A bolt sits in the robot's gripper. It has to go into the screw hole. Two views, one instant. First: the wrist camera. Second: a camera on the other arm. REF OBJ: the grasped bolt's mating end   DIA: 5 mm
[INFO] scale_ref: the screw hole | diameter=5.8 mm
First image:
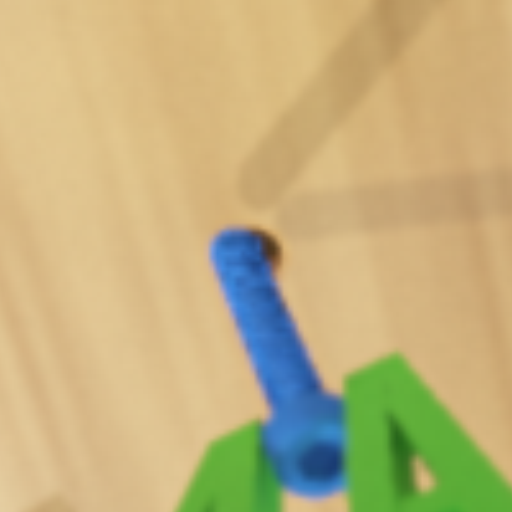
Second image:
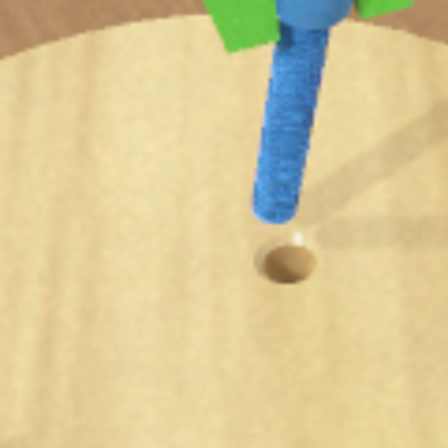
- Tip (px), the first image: (233, 248)
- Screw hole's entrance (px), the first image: (253, 258)
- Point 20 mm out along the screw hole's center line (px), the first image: (247, 340)
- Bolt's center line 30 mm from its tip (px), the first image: (305, 418)
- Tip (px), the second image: (274, 207)
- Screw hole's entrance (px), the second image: (288, 258)
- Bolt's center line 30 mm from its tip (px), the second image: (306, 12)
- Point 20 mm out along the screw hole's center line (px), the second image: (269, 115)
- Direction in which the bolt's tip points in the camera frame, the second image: [-0.13, 0.57, 0.81]
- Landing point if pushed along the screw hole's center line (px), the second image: (278, 238)
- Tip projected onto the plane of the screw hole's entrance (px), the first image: (235, 232)

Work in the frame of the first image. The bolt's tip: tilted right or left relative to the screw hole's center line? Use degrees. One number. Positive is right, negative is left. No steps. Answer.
-14

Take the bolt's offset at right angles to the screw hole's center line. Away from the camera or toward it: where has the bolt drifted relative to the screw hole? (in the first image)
Toward it

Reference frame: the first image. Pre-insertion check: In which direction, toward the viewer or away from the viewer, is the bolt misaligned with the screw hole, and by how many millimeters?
Toward the viewer, 2.6 mm

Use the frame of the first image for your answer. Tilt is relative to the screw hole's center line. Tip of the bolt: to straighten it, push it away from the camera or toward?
Away

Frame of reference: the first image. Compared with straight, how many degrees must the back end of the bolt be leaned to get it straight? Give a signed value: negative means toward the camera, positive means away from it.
-6°

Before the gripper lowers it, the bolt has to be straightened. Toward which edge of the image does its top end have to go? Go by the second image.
Left

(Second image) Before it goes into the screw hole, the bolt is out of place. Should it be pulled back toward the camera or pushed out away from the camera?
Pulled back

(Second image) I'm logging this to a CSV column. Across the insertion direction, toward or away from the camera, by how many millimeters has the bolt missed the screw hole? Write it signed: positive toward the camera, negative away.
-3.2
